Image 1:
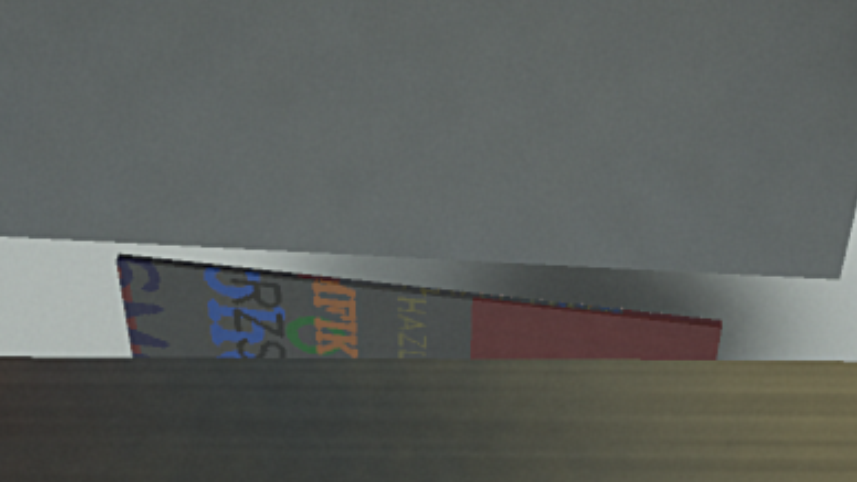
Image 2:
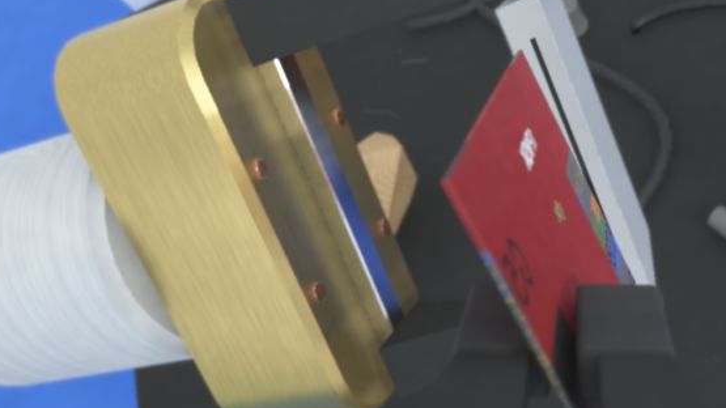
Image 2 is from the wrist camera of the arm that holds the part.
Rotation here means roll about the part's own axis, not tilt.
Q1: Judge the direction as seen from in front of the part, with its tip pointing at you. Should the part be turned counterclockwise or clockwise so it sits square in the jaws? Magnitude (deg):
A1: Counterclockwise, 27°

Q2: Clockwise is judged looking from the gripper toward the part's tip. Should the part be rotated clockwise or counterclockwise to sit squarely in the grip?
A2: Clockwise

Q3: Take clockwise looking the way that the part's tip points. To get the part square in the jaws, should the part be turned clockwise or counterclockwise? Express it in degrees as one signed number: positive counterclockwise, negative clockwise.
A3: -27

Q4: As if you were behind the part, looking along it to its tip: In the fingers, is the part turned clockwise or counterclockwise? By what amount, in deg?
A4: Counterclockwise, 27°
